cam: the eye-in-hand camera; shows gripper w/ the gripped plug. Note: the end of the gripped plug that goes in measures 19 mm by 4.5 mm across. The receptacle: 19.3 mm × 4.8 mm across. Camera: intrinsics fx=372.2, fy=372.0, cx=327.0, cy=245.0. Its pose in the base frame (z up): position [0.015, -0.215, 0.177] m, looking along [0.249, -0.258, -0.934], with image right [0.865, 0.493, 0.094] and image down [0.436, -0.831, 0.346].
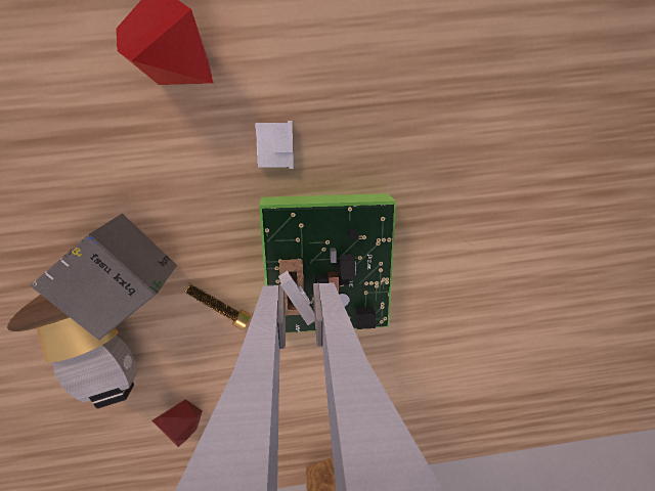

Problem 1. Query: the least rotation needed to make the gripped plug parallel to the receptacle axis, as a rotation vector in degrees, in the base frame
[12, -2, 0]
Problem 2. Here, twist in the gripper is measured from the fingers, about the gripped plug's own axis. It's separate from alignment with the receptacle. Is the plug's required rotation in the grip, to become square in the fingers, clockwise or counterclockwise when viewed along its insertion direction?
Clockwise
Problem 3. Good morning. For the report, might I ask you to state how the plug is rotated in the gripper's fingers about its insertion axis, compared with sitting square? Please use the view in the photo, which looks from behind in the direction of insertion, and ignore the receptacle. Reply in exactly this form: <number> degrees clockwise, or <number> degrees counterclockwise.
29.6 degrees counterclockwise
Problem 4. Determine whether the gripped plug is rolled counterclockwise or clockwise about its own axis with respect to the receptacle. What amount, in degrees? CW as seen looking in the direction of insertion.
counterclockwise, 29.0°
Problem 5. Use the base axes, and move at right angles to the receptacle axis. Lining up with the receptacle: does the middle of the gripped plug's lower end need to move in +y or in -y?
-y
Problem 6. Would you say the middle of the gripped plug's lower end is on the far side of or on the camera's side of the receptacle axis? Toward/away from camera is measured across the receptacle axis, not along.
camera's side
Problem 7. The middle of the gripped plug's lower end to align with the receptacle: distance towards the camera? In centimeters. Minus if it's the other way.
-0.22
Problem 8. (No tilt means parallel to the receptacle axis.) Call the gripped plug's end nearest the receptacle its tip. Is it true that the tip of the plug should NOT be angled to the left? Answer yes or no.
yes
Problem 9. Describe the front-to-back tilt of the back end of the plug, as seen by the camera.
Leaning toward the camera
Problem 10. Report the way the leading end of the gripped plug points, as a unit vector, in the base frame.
[-0.04, -0.20, -0.98]
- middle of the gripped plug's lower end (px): [294, 290]
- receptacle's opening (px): [292, 291]
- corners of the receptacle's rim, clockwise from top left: [285, 271], [296, 271], [298, 309], [287, 310]
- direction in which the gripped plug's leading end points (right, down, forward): [-0.23, -0.19, 0.96]
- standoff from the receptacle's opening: 0.38 cm
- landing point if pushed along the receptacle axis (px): [294, 286]
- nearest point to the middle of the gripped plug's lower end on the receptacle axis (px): [292, 295]
